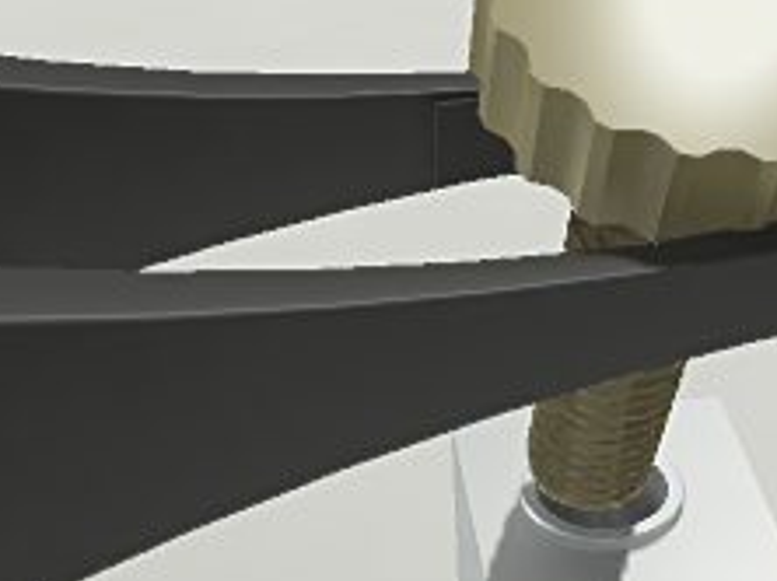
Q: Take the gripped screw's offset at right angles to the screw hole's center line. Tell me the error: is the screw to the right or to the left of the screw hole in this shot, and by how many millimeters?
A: To the left, 2.3 millimeters
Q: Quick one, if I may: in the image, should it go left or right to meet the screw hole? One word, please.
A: right
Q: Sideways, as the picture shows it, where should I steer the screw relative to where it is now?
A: Further right
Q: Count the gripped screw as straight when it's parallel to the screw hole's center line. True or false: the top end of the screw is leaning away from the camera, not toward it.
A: False
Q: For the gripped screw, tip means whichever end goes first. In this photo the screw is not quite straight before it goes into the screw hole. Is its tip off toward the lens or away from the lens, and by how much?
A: Away from the lens, 20°
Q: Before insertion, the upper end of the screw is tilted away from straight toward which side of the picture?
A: Right
